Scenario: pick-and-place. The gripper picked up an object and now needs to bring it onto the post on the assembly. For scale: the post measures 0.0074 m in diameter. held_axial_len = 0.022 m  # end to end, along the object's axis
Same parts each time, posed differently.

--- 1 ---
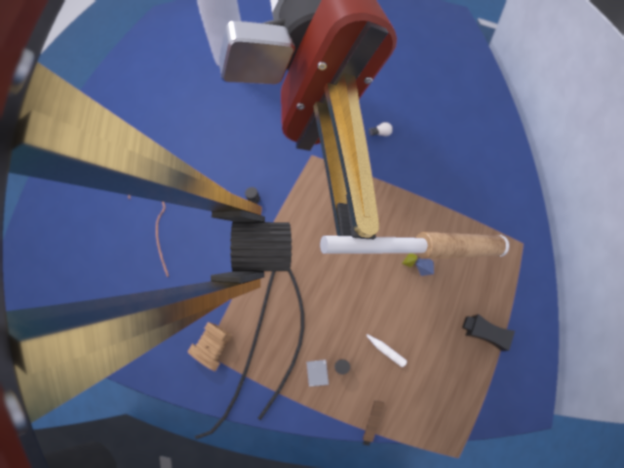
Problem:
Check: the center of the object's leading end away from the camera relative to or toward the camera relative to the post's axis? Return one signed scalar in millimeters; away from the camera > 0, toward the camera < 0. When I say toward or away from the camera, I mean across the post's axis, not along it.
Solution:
-2

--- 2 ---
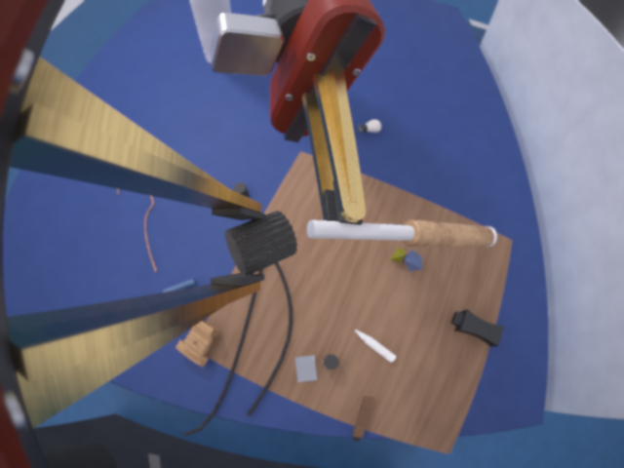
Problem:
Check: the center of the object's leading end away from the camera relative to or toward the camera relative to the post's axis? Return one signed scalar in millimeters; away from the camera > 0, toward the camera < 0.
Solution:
0

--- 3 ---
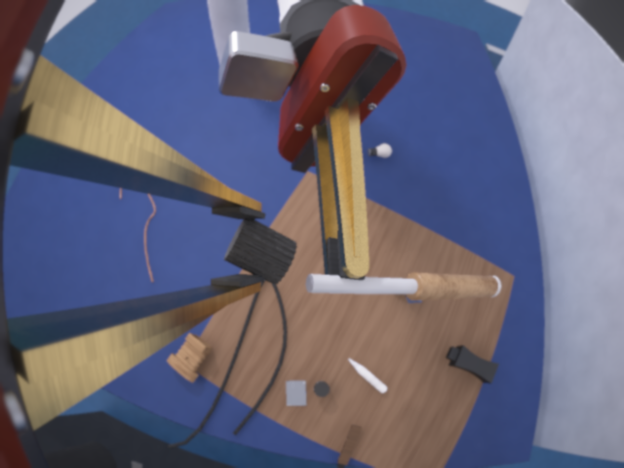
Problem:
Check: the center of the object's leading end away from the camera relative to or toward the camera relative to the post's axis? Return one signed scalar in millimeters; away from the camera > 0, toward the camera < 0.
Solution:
3

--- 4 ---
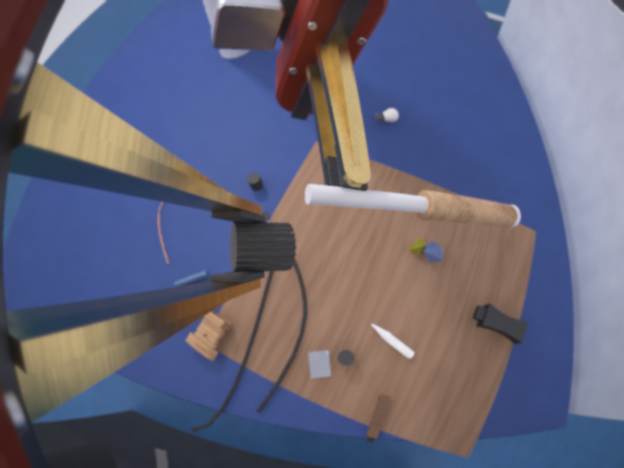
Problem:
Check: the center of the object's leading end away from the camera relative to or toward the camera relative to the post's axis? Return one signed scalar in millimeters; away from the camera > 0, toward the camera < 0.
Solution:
9

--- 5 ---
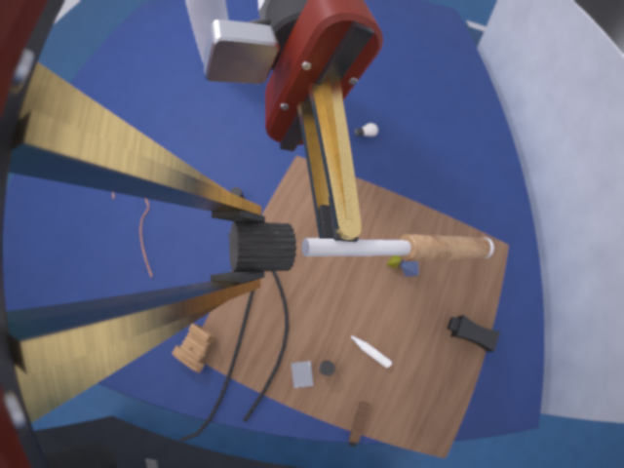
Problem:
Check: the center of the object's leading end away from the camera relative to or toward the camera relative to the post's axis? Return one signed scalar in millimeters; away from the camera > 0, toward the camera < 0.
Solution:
0

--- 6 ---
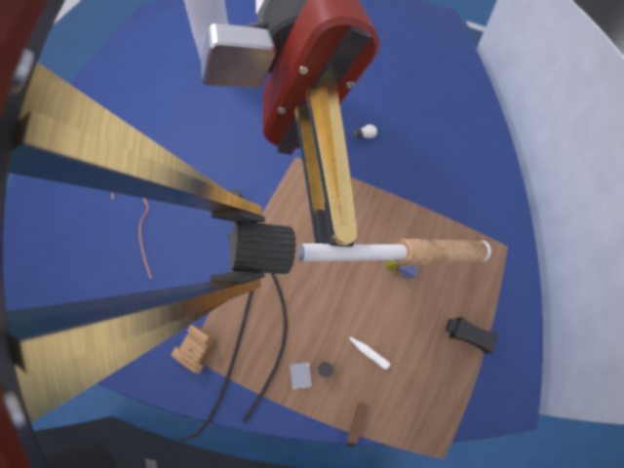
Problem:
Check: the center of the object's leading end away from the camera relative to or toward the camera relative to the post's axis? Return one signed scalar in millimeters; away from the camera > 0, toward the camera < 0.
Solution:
-2
